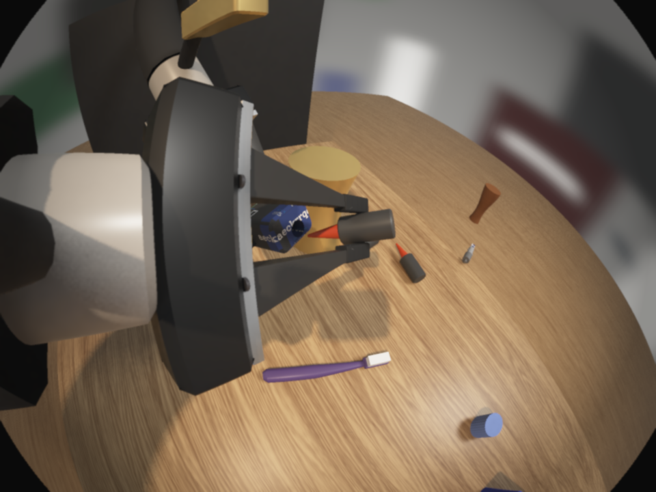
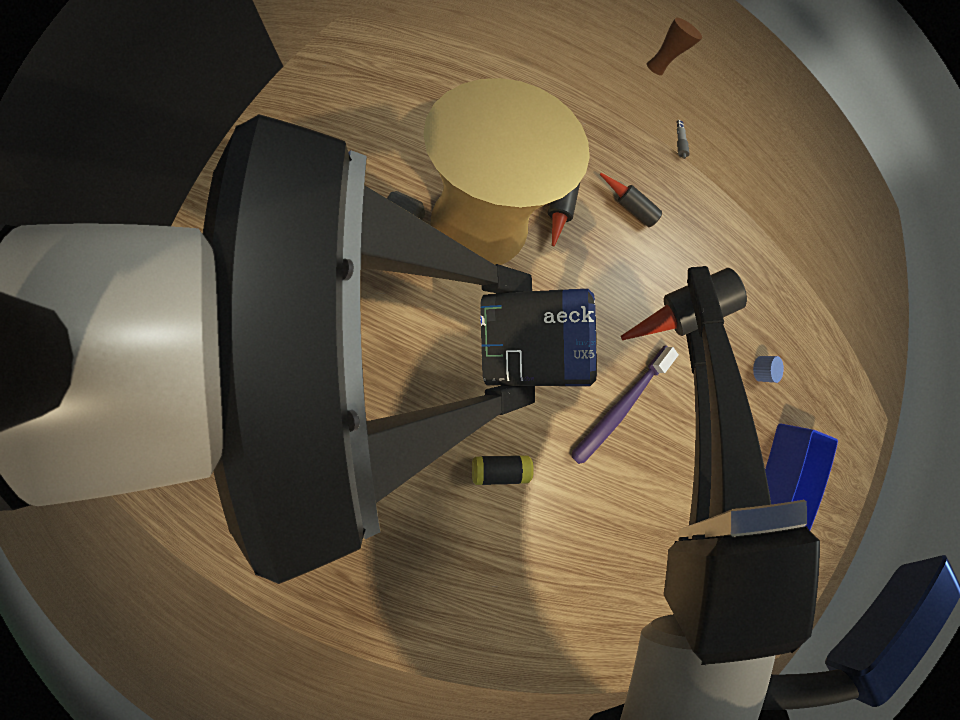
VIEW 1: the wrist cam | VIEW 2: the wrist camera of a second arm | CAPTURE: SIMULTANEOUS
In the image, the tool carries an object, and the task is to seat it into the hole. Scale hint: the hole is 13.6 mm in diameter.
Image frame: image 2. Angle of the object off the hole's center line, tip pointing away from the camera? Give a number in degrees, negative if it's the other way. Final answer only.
1
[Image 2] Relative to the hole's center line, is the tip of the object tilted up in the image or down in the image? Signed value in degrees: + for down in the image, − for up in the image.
21
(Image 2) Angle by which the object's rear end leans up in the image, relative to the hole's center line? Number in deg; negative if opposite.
21
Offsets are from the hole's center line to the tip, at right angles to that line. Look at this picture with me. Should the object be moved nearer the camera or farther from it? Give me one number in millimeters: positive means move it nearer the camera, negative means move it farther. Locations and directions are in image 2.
+3.2 mm
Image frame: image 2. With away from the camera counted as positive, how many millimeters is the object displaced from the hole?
3.2 mm
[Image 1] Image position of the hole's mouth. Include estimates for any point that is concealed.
(298, 228)
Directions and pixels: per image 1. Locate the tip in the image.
(308, 235)
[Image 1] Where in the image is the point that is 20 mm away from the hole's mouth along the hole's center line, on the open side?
(318, 230)
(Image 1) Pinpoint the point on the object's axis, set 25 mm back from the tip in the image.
(340, 231)
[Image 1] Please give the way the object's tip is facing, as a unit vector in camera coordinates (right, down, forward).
[-0.93, 0.12, 0.35]
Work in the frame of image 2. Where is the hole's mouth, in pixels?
(596, 331)
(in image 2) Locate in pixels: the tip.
(621, 338)
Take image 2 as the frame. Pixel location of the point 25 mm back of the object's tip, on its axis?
(670, 317)
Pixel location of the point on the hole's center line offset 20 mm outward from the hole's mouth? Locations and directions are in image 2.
(640, 330)
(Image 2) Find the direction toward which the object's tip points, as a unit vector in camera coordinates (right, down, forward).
[-0.85, 0.38, 0.36]
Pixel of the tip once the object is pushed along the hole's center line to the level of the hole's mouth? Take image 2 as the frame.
(596, 338)
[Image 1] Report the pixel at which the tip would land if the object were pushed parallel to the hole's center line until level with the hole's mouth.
(297, 234)
